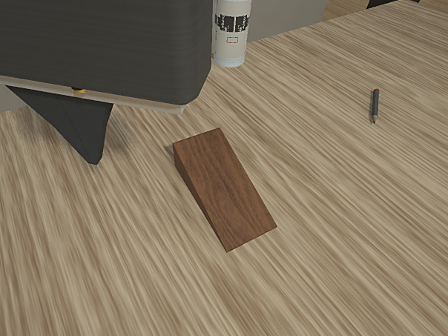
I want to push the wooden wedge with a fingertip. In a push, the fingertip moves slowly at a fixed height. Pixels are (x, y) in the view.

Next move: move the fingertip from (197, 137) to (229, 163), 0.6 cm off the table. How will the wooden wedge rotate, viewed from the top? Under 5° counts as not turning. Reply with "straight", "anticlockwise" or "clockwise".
clockwise
